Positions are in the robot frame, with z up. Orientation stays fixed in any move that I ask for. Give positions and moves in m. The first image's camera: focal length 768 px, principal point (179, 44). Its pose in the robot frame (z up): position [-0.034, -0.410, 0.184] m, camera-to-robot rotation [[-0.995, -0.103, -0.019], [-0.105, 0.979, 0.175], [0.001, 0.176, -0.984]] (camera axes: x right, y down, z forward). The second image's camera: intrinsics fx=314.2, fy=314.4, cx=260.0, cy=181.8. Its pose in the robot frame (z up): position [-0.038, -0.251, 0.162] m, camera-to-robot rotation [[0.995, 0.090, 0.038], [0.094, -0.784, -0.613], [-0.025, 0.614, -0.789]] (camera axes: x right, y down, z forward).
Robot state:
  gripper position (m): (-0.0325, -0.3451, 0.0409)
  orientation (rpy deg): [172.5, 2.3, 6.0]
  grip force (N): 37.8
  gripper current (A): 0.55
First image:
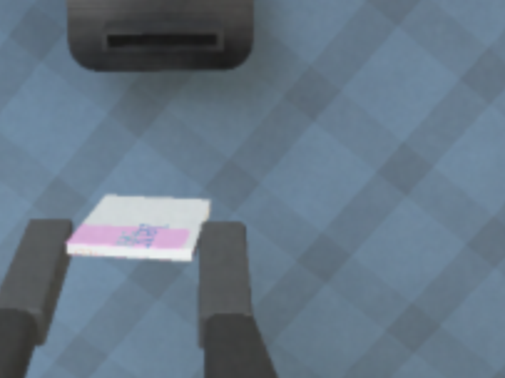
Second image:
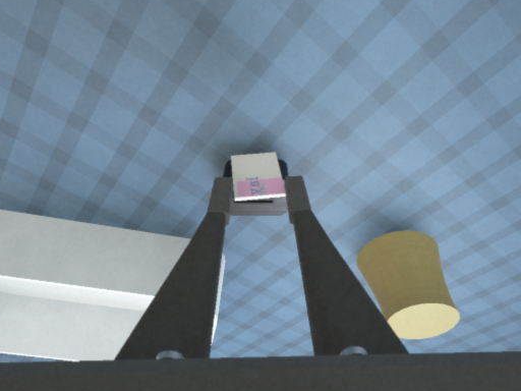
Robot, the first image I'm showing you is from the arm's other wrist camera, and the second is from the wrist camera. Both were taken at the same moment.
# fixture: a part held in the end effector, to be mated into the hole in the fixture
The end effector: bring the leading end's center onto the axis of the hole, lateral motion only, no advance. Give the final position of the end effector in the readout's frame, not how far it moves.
(-0.0299, -0.3816, 0.0409)
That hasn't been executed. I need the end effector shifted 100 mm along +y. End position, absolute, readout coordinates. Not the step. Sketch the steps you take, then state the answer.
Now at (-0.0325, -0.3451, 0.0409)
Move by (0.0000, 0.1000, 0.0000)
x: -0.0325 + 0.0000 = -0.0325
y: -0.3451 + 0.1000 = -0.2451
z: 0.0409 + 0.0000 = 0.0409
So: (-0.0325, -0.2451, 0.0409)
